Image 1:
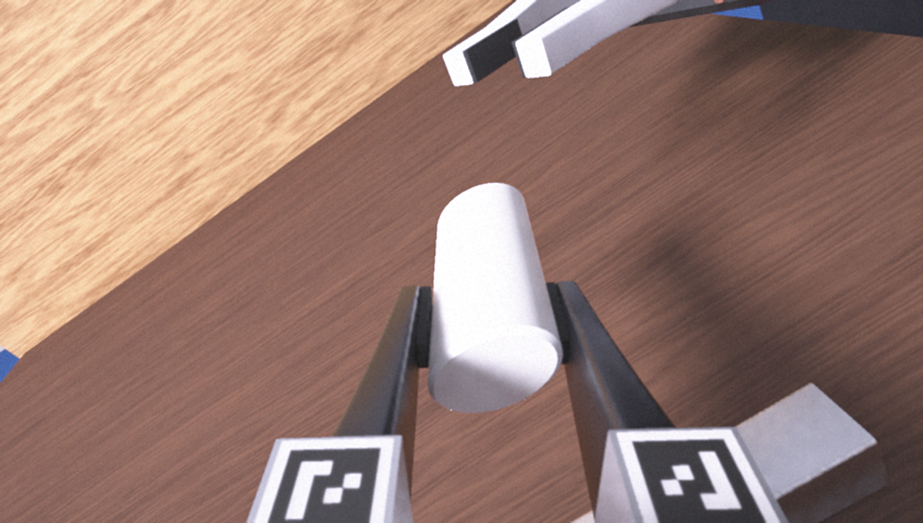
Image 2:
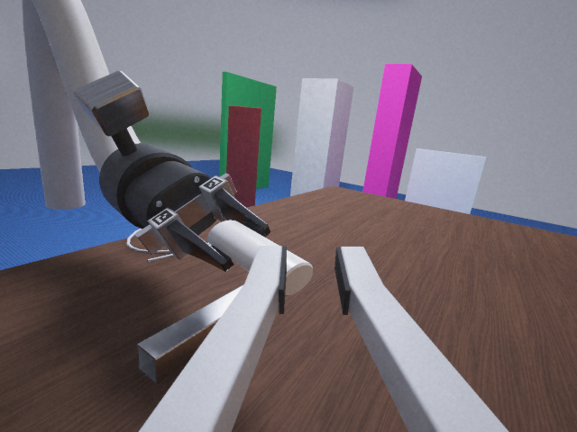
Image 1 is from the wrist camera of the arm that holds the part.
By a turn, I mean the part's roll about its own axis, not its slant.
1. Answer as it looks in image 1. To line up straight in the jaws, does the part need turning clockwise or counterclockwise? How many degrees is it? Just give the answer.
30° clockwise
